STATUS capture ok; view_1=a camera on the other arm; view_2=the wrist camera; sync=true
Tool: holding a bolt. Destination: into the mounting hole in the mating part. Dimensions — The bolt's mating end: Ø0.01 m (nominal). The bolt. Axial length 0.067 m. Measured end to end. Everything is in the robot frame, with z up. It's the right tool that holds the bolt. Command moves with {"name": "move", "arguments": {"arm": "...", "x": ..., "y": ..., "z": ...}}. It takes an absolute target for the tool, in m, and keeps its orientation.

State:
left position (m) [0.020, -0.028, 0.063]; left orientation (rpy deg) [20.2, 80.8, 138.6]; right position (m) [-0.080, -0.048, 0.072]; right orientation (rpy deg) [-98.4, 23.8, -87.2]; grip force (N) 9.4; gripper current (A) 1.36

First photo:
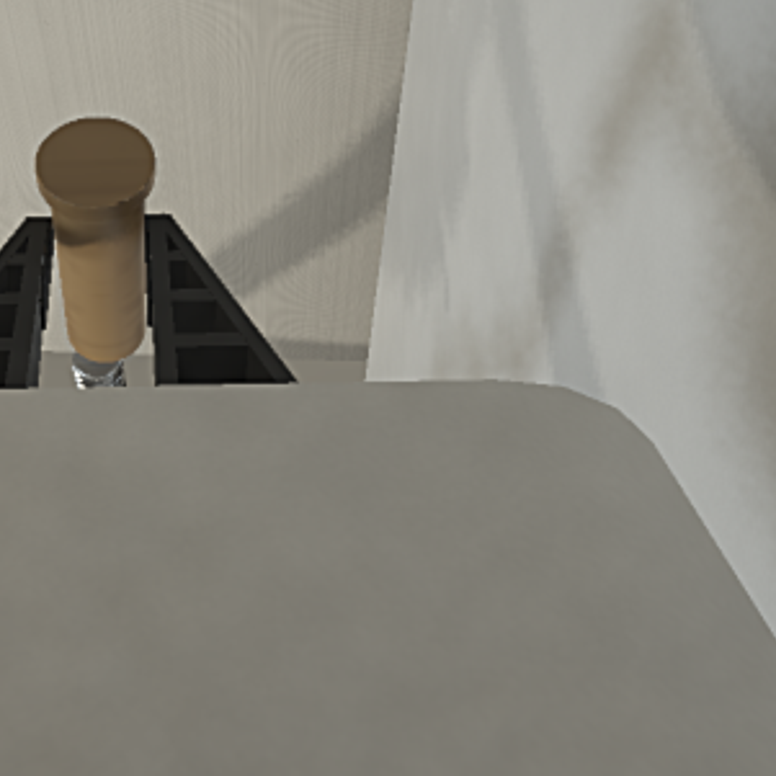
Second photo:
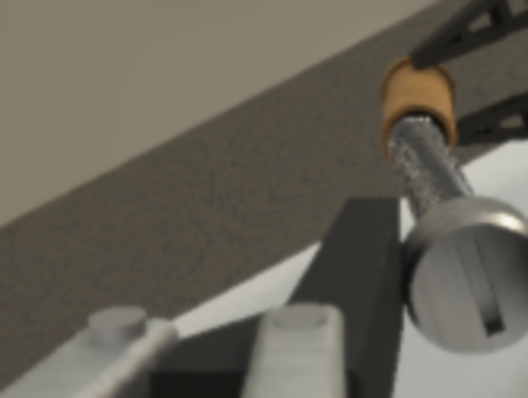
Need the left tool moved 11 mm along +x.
{"name": "move", "arguments": {"arm": "left", "x": 0.031, "y": -0.028, "z": 0.063}}
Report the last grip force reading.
9.4 N
